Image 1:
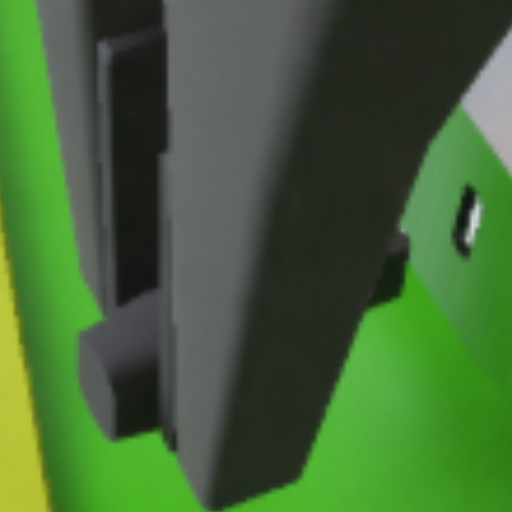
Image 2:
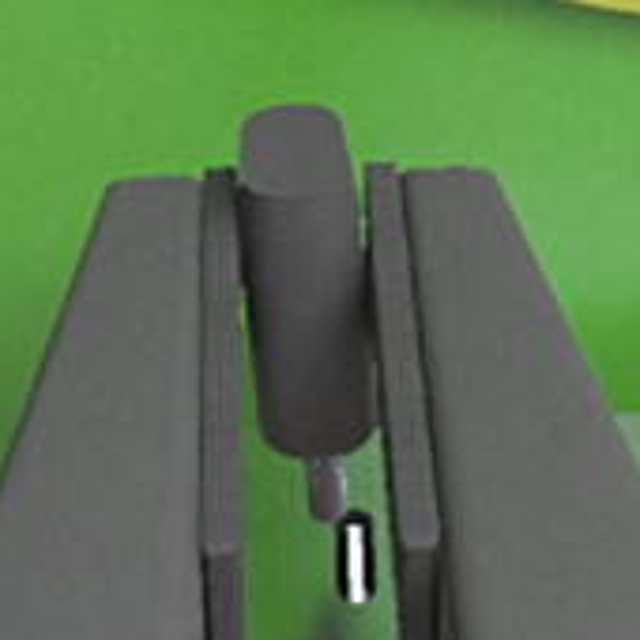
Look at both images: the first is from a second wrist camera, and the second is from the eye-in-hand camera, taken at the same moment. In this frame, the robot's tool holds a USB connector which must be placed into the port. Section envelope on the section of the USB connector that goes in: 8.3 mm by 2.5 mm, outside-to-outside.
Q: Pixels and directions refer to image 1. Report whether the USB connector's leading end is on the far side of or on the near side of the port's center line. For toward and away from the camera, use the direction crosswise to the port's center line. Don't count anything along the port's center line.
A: near side
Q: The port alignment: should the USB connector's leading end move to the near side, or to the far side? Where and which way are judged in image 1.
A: far side
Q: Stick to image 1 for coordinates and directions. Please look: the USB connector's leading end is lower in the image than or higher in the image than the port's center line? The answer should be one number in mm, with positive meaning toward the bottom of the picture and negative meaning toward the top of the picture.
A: 1
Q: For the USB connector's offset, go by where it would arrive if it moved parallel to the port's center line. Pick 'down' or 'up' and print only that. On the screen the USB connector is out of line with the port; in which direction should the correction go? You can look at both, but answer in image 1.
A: up
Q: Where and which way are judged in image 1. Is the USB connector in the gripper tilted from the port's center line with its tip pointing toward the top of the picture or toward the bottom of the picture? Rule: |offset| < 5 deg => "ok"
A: ok
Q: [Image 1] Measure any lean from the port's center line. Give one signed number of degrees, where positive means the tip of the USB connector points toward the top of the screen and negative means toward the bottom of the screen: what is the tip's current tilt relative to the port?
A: 2
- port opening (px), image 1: (466, 222)
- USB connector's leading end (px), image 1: (400, 261)
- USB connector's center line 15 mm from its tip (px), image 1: (239, 328)
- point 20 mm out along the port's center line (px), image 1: (253, 299)
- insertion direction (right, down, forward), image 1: [0.90, -0.32, 0.31]
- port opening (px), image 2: (355, 554)
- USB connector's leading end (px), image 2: (325, 481)
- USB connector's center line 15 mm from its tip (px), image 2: (308, 306)
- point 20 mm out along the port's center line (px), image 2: (344, 330)
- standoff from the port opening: 7 mm
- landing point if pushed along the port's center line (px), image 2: (330, 562)
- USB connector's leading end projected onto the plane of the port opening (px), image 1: (478, 233)
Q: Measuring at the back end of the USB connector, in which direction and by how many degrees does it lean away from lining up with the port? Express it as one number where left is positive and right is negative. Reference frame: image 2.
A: +2°
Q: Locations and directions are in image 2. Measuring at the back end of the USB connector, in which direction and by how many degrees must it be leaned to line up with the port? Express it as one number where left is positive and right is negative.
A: -2°
